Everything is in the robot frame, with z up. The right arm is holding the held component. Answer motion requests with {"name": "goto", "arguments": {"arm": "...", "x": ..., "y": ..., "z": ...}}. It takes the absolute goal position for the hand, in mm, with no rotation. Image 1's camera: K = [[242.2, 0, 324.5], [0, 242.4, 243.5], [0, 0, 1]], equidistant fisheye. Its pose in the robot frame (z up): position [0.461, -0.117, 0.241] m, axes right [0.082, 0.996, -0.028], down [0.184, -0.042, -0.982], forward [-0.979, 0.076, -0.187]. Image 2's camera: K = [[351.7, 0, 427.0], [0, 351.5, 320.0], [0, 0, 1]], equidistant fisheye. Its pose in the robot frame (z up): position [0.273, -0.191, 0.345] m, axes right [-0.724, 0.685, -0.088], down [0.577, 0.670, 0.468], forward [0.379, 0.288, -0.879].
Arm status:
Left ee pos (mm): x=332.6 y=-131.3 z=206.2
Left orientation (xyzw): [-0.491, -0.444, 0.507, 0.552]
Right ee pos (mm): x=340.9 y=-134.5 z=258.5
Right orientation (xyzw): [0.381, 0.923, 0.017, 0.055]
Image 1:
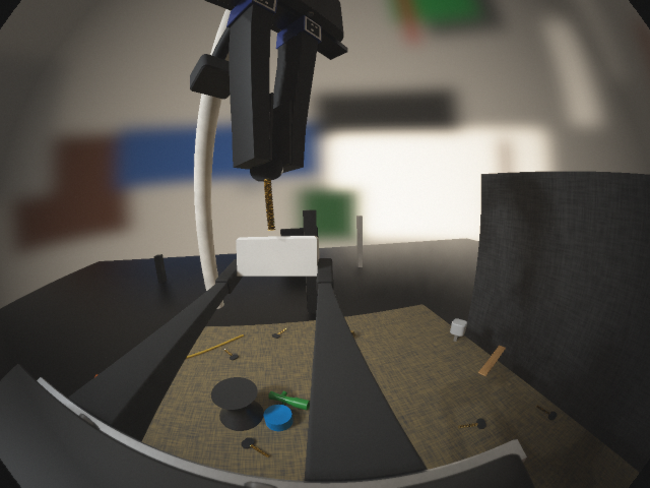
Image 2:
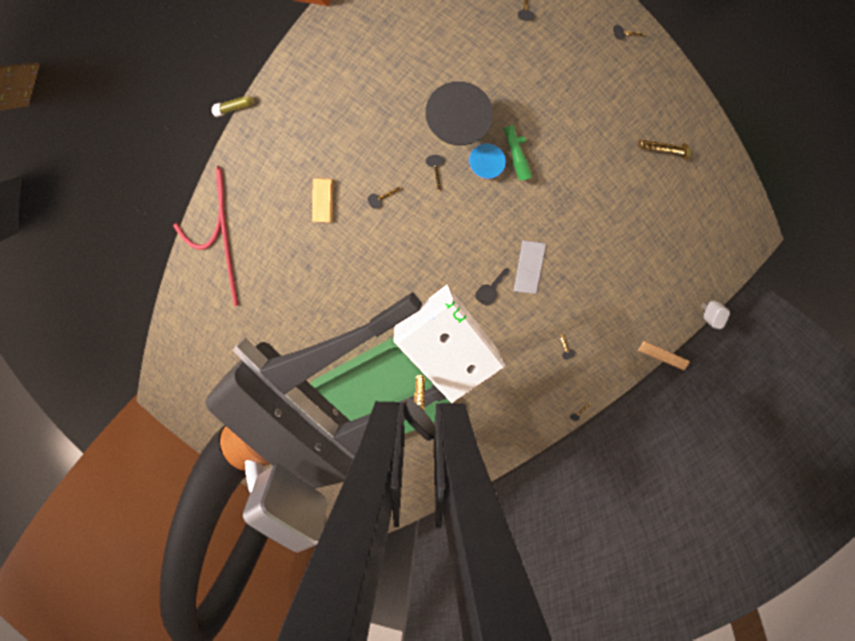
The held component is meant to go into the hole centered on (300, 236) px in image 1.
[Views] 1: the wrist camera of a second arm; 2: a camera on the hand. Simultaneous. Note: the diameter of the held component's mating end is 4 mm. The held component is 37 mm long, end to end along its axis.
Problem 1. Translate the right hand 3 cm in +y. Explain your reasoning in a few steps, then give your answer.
Now at x=340.9 y=-134.5 z=258.5
Move by x=0.0 y=30.0 z=0.0
x: 340.9 + 0.0 = 340.9
y: -134.5 + 30.0 = -104.5
z: 258.5 + 0.0 = 258.5
Answer: {"name": "goto", "arguments": {"arm": "right", "x": 340.9, "y": -104.5, "z": 258.5}}
